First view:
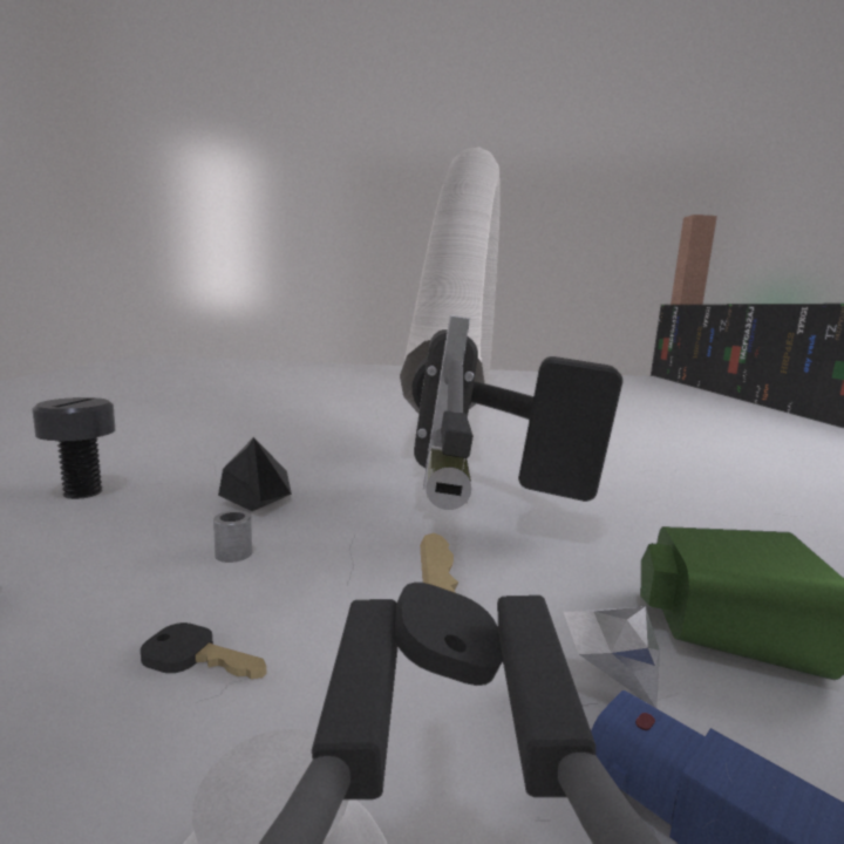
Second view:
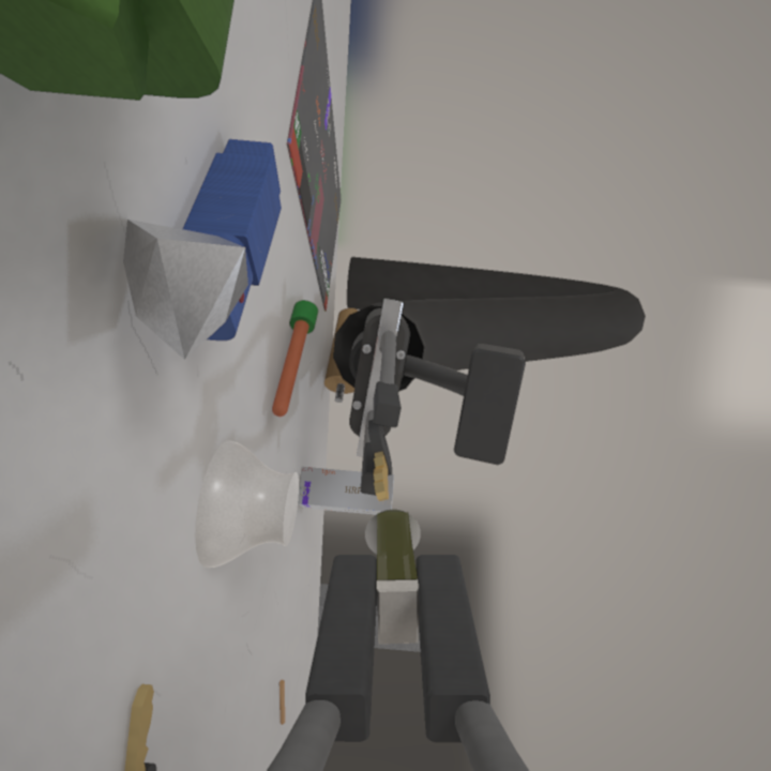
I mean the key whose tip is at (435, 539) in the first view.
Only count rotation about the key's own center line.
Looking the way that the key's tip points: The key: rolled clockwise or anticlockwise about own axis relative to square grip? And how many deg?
Clockwise, 26 degrees
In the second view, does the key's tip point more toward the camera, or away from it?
Toward
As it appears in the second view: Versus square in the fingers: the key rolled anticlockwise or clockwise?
Anticlockwise
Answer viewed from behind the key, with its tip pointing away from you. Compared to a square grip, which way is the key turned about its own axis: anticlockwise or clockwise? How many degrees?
Clockwise, 26 degrees
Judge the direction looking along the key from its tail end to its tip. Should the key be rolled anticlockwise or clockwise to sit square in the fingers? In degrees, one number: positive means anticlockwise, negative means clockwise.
26
